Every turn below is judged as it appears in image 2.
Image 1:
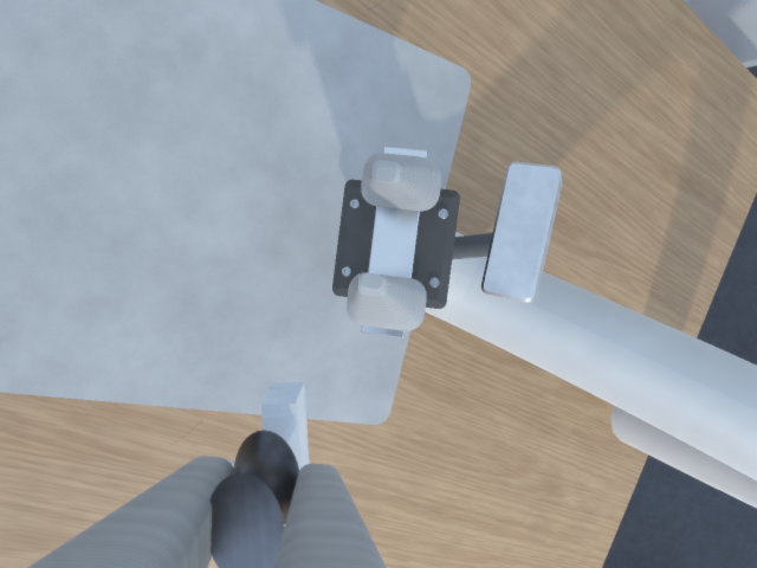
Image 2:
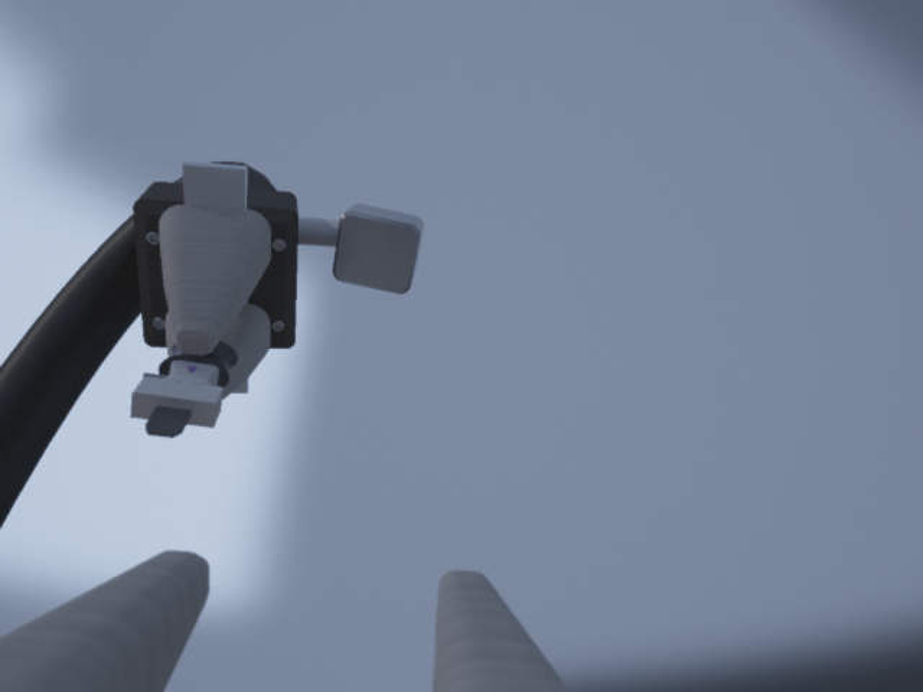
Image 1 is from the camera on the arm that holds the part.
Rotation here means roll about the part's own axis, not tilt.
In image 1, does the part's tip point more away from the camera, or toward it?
away

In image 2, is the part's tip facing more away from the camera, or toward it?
toward
